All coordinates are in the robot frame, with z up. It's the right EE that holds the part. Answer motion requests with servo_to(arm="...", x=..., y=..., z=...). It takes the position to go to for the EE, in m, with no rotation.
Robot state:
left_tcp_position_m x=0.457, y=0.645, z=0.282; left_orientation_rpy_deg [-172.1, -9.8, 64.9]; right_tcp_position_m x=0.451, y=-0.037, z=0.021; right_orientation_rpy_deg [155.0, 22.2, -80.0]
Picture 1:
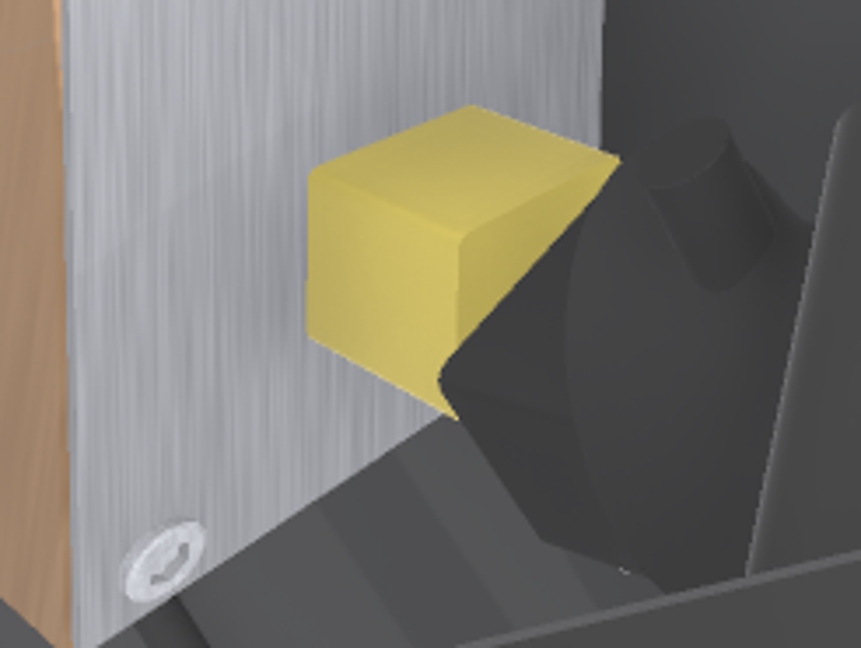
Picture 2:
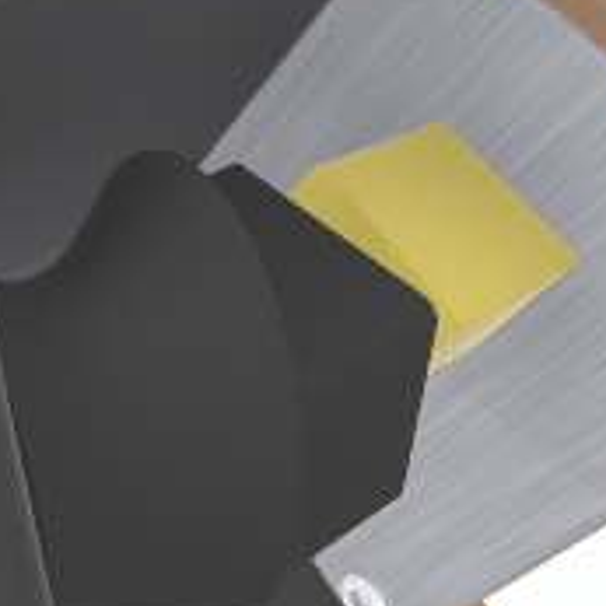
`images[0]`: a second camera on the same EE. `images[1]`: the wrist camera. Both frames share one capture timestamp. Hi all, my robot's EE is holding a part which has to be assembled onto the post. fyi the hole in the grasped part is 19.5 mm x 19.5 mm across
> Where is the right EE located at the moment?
x=0.451, y=-0.037, z=0.021

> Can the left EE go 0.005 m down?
servo_to(arm="left", x=0.457, y=0.645, z=0.277)
